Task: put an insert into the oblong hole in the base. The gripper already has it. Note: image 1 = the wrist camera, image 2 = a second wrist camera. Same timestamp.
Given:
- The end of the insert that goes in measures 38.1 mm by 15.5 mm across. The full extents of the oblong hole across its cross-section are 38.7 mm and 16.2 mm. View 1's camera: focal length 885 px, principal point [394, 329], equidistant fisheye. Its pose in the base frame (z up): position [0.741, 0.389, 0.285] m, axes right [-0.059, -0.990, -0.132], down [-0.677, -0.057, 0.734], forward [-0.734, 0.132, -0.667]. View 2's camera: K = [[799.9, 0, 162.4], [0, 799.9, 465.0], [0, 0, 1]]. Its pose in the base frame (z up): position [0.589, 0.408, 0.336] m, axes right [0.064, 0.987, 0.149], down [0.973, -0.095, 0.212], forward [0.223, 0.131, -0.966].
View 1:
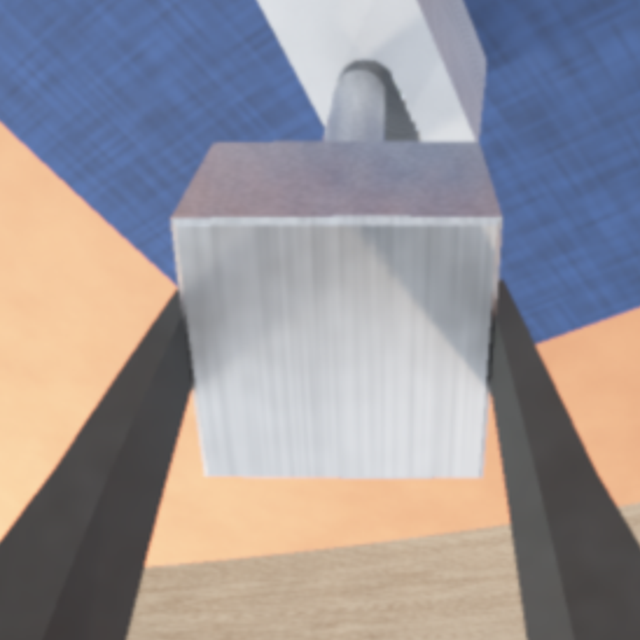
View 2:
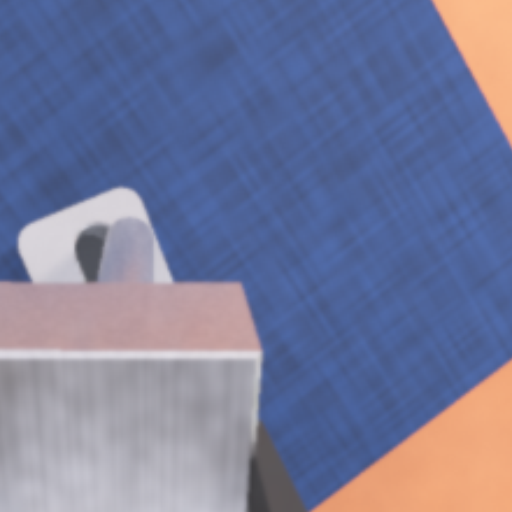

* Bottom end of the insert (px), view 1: [359, 129]
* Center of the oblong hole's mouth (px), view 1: [381, 112]
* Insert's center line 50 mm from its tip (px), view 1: [354, 186]
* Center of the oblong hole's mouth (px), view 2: [111, 280]
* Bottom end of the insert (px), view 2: [130, 275]
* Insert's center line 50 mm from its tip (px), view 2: [125, 327]
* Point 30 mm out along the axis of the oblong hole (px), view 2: [120, 279]
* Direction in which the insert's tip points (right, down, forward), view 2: [-0.01, -0.50, 0.87]
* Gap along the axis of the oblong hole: 8 mm
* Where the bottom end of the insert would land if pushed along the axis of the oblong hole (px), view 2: [127, 275]
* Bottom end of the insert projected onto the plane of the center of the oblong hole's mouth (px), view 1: [363, 116]
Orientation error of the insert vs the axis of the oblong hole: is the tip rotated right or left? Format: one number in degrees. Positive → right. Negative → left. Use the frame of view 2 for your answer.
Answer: 8
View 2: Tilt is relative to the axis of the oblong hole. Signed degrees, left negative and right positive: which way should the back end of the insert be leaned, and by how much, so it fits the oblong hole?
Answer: +8°
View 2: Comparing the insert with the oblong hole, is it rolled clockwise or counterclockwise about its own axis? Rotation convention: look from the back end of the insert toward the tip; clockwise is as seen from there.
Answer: Clockwise
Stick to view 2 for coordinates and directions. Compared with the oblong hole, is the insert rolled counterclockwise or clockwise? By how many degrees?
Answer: Clockwise, 21°
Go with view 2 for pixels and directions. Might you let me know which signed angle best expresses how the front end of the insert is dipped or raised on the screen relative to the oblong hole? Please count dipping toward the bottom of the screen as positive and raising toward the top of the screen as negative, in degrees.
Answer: -18°
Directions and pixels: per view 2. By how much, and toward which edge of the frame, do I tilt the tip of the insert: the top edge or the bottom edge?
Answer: 18° toward the bottom edge
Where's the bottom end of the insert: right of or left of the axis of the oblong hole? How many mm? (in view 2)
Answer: Right, 6 mm
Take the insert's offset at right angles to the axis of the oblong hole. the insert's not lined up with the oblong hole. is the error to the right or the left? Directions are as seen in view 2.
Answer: to the right
